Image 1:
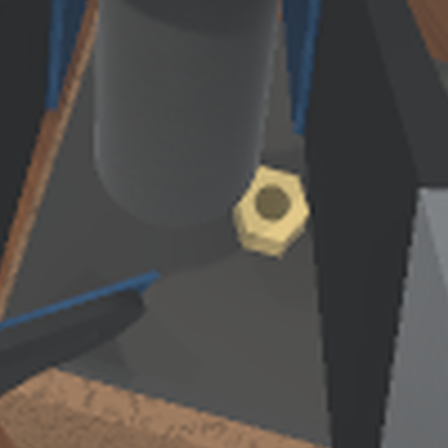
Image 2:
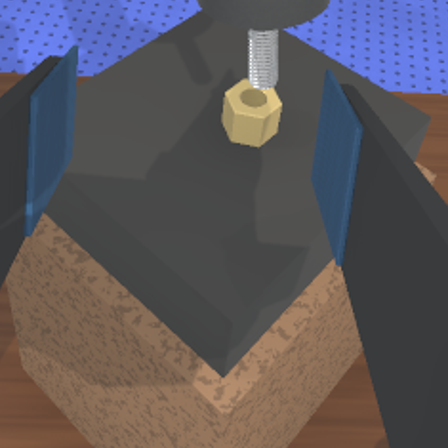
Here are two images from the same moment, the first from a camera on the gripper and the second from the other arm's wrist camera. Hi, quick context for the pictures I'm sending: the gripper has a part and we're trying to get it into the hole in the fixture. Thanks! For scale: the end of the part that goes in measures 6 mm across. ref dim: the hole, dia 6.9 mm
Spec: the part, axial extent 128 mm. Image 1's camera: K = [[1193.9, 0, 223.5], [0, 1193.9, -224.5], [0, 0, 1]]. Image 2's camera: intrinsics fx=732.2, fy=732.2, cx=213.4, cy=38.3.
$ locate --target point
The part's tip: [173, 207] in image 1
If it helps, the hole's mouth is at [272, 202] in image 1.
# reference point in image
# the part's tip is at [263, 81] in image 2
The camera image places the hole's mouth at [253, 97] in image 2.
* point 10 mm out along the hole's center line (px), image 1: [277, 186]
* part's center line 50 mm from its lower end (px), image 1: [184, 55]
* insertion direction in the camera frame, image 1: [-0.05, 0.59, 0.81]
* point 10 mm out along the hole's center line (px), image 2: [258, 68]
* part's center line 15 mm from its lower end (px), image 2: [263, 23]
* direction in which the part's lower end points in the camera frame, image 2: [0.04, 0.81, 0.58]
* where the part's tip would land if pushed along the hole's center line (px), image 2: [250, 160]
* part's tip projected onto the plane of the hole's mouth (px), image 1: [170, 247]

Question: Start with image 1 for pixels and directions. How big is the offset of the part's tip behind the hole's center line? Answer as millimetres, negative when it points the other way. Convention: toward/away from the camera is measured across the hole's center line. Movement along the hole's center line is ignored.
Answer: -11.9

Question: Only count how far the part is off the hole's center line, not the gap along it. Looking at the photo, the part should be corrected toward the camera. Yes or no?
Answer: No

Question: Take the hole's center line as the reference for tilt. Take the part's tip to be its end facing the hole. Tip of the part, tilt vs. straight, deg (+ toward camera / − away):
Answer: 8°

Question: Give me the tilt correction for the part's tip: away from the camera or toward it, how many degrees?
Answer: Away from the camera, 8°

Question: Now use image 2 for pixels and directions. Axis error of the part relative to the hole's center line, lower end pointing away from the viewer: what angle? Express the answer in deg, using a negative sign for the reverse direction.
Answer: -3

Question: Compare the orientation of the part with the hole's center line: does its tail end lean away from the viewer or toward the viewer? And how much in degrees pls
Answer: away, 3 deg
